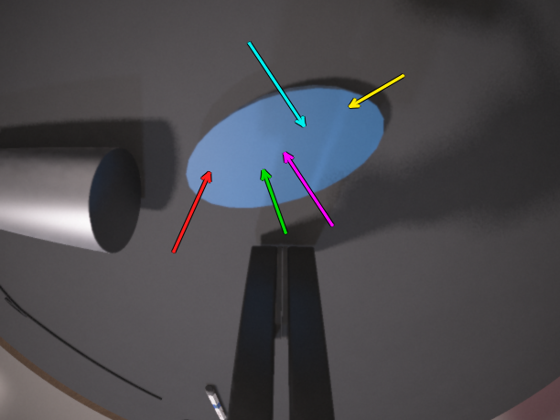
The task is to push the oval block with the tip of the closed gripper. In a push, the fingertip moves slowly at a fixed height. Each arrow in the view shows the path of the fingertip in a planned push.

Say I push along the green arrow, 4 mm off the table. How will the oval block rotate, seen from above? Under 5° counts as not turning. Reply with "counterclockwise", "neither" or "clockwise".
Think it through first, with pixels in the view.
The push goes from [285, 232] to [263, 171].
In the view, it goes mostly up.
The center of mass is at [281, 146].
The push's line passes left of the center of mass.
Pushing up, left of the center of mass, turns it clockwise.
Answer: clockwise
